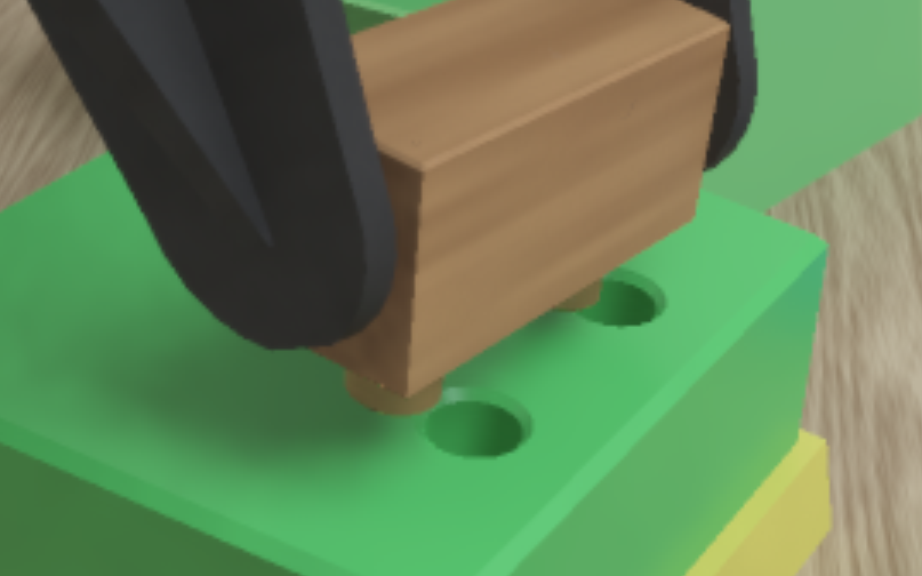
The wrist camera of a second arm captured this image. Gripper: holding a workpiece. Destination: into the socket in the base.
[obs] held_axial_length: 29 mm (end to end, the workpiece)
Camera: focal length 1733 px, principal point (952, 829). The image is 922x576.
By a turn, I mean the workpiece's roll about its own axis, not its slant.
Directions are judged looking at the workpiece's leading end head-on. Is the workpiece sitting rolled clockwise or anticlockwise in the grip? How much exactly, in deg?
4.2° clockwise
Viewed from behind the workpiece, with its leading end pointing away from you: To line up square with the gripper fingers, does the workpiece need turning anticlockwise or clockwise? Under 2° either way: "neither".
clockwise
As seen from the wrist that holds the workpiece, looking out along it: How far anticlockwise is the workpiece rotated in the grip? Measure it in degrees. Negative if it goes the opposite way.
+4.2
